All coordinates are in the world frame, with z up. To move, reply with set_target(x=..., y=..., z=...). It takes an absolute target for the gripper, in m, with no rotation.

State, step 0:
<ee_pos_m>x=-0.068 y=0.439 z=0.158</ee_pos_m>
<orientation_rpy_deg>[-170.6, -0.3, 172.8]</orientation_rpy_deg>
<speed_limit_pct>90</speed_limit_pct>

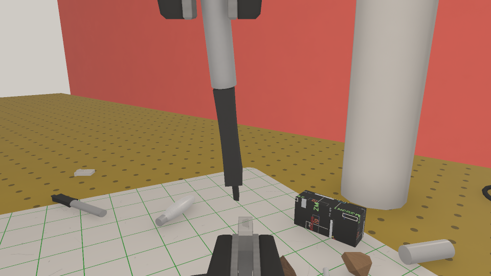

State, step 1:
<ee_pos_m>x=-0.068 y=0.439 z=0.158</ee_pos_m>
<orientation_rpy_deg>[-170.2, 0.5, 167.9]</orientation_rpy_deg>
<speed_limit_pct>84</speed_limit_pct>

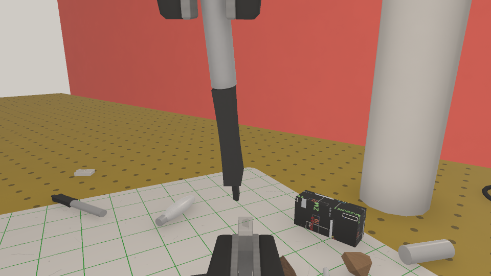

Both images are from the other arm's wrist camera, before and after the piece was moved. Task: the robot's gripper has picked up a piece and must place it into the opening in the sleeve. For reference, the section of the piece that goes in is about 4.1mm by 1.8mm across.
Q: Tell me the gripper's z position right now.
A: 0.158 m

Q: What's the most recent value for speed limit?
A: 84%
